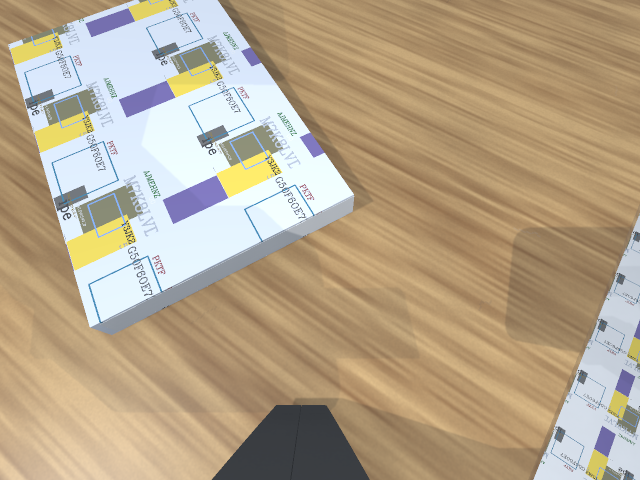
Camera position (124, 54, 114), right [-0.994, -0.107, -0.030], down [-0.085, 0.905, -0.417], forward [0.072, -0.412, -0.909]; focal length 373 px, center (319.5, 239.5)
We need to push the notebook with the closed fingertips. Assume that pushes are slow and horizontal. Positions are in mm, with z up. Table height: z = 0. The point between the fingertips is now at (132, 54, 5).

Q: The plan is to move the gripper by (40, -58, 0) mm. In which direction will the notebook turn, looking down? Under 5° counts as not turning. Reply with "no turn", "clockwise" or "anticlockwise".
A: no turn

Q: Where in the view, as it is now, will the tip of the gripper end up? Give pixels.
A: (206, 209)

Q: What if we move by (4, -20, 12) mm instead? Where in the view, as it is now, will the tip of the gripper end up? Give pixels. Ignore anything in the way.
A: (292, 325)

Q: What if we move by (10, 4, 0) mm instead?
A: (262, 421)
